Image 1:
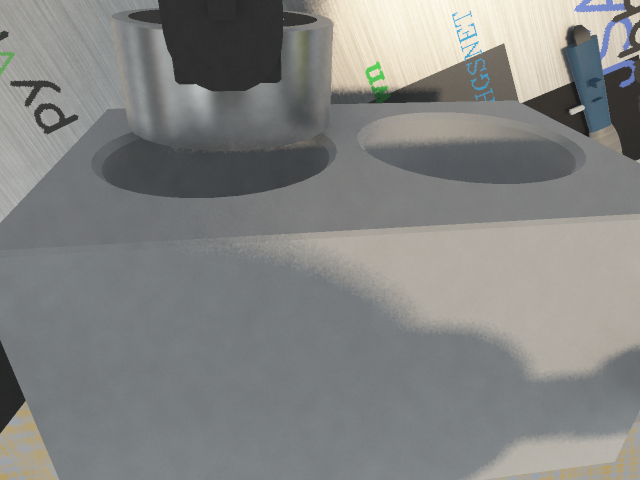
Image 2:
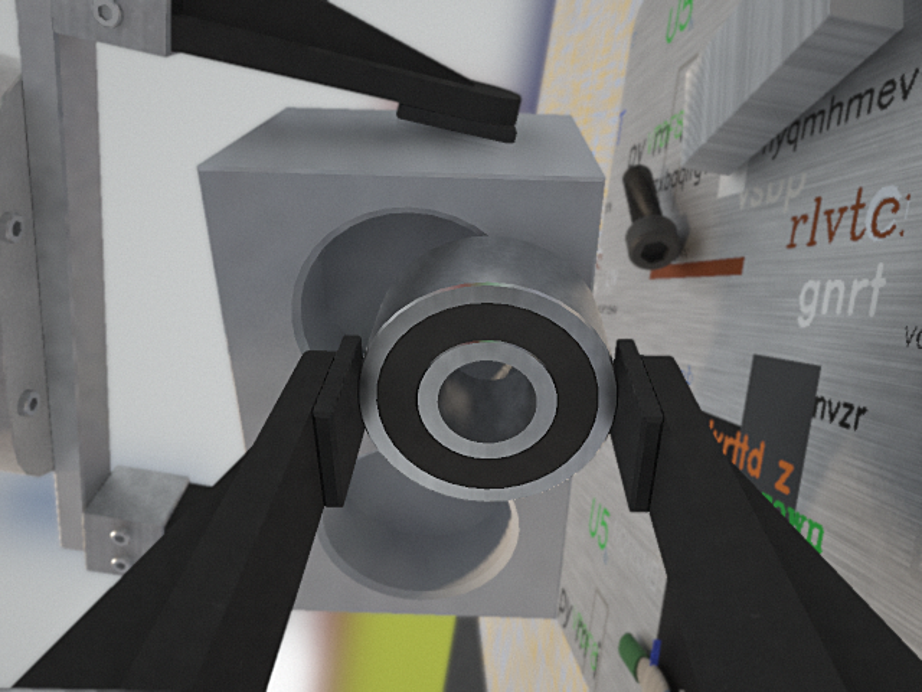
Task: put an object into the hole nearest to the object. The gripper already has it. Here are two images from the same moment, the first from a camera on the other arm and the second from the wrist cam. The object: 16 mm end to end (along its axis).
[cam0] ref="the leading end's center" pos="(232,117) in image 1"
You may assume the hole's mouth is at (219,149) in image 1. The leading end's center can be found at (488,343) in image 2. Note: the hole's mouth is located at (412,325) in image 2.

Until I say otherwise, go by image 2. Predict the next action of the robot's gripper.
Shift the object 11.8 mm left and 0.7 mm toward the camera. Then guide it straight in.
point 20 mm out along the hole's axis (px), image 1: (204,5)
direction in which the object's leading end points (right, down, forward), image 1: [-0.04, 0.86, 0.50]
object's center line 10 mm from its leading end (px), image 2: (487,378)
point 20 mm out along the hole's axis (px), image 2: (396,395)
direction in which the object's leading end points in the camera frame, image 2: [0.03, -0.49, 0.87]
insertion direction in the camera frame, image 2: [0.02, -0.48, 0.88]
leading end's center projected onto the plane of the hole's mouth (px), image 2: (488,338)
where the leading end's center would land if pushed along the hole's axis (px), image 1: (233,127)

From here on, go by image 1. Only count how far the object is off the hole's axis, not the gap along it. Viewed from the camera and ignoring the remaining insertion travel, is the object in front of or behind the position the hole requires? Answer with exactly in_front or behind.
behind

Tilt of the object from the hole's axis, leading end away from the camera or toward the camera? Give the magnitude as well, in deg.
0.6° away

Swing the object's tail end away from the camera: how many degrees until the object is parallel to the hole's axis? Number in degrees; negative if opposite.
0.6
